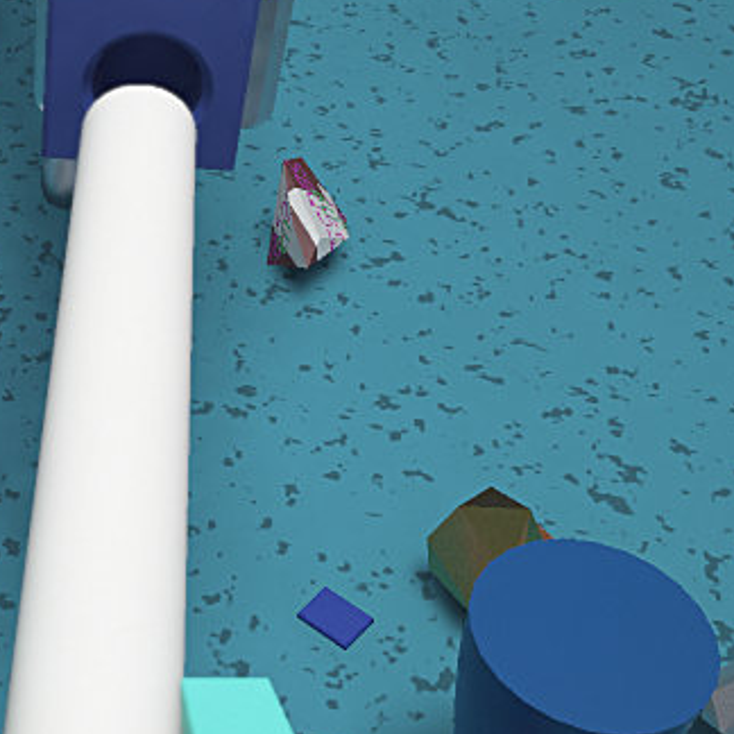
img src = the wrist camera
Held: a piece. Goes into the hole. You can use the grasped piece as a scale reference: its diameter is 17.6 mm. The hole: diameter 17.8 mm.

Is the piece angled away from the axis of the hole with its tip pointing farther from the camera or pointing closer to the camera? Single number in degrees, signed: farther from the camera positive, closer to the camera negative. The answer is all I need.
0.0

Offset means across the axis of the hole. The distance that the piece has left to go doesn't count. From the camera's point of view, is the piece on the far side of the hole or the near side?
The far side

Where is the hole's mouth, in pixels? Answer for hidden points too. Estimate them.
[146, 90]

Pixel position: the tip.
[138, 135]

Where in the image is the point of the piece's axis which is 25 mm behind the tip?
[130, 232]

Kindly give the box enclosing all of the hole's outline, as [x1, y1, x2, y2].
[90, 40, 203, 137]

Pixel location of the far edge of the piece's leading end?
[134, 181]

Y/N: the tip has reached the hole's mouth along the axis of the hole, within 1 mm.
no

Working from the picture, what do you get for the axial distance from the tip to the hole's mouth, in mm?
10.4

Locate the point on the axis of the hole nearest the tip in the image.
[144, 125]

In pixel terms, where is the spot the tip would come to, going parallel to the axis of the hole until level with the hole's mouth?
[141, 99]

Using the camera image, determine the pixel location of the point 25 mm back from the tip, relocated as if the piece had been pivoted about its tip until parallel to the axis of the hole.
[130, 232]
